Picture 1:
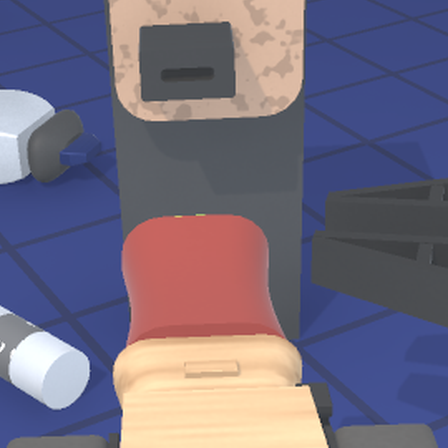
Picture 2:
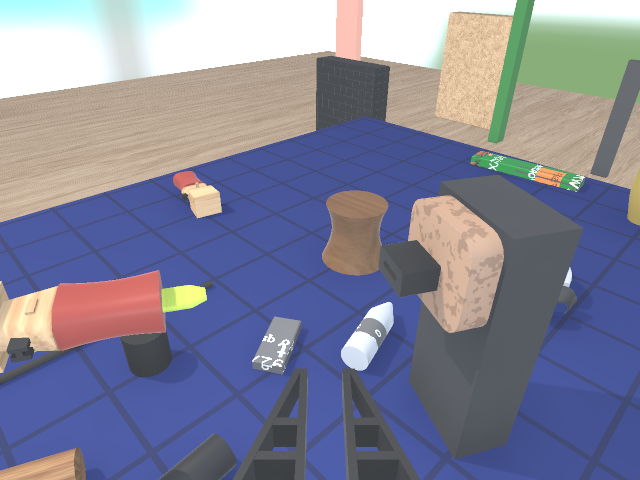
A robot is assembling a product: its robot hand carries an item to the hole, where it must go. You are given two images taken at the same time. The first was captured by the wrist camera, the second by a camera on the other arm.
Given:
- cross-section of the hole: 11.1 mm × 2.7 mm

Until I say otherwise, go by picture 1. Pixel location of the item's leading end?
(190, 218)
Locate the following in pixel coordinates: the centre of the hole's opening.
(187, 74)
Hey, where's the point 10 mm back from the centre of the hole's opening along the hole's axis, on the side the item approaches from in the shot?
(188, 94)
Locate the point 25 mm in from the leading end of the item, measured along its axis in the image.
(200, 304)
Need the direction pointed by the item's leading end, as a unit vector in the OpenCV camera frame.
[-0.04, -0.55, 0.83]
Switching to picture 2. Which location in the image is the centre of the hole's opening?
(389, 270)
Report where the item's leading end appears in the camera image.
(205, 293)
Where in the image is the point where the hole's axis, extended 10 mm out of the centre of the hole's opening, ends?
(363, 275)
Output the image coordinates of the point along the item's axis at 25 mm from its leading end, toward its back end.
(122, 306)
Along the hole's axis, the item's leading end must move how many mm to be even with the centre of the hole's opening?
63.8 mm
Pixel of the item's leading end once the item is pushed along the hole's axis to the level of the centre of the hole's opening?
(389, 263)
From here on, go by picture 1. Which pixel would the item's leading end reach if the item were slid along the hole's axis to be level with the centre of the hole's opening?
(183, 62)
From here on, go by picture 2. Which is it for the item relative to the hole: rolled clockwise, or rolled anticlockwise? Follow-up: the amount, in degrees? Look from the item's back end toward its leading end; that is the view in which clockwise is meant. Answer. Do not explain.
Clockwise, 2°
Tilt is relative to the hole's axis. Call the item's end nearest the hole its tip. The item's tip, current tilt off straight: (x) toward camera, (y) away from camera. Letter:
y
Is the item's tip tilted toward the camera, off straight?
No.
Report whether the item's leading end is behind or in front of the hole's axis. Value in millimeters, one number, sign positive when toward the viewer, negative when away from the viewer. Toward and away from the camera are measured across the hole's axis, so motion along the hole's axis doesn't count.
0.9
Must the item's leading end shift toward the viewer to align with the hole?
No
